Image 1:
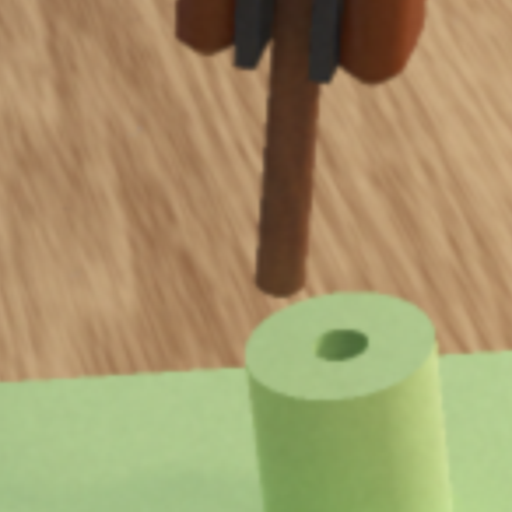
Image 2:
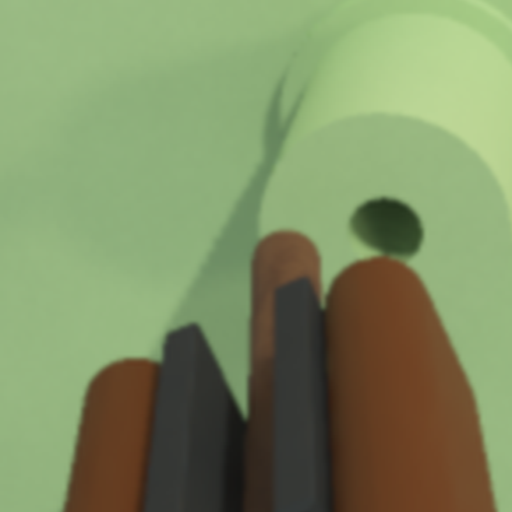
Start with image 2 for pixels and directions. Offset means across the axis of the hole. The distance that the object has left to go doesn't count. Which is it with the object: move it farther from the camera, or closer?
Move it closer to the camera, 2.4 mm.
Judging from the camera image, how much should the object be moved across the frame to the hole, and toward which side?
6.6 mm toward the right
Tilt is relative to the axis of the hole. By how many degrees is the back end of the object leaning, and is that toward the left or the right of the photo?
7°, toward the right.
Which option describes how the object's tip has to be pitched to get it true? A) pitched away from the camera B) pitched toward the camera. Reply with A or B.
B
